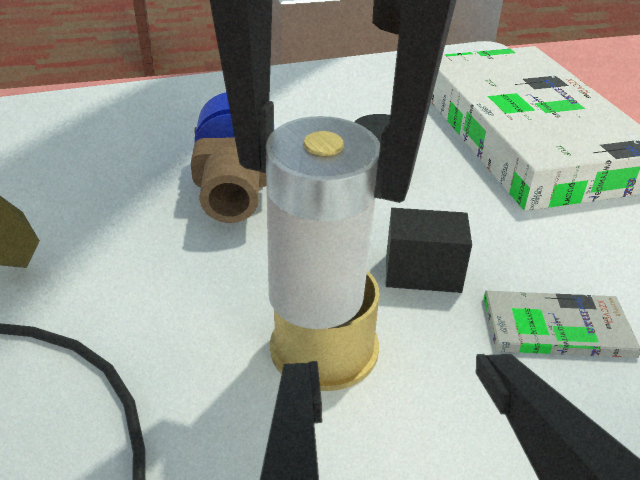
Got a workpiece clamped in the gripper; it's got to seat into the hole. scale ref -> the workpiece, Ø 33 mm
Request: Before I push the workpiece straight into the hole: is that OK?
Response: Not yet. Tilt the workpiece's upper end 3° away from the viewer, pivoting on its leading end. Shift the workpiece 3.6 mm to the right and 4.3 mm away from the viewer. Then push it straight in.
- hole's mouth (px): (326, 290)
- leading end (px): (316, 293)
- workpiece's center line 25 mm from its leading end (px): (318, 239)
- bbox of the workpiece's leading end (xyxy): [268, 261, 363, 329]
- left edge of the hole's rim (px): (277, 288)
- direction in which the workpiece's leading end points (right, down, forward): [-0.03, 0.75, 0.66]
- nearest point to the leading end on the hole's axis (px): (326, 285)
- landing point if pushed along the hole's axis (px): (315, 298)
